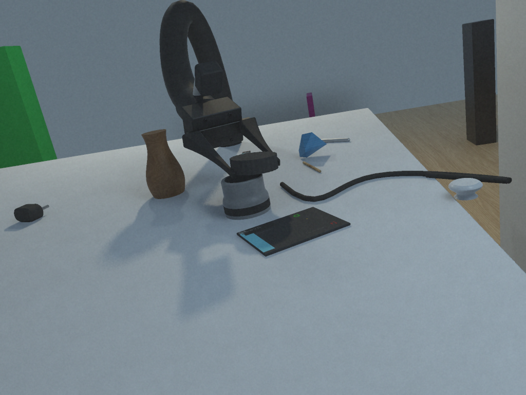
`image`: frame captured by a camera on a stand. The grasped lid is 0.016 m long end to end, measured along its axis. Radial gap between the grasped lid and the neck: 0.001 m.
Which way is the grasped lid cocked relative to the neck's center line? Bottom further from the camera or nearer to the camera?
nearer
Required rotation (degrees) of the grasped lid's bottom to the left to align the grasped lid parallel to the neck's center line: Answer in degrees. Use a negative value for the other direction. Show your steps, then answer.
Bottom at [254, 170]
10 mm back along its center line: [253, 161]
If it were straight, that would be at [253, 161]
The difference has a component of 0.6 px to the right
At about 0.88 px/mm, that's 0.6 / 0.88 = 0.7 mm
Its rear end leans asin(0.7 / 10) = 4° that way, so its bottom points to the left
So: -4
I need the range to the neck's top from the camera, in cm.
51.1 cm
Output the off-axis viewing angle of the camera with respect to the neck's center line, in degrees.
75°
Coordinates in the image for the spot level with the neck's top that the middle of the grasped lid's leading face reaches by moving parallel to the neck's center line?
[255, 173]
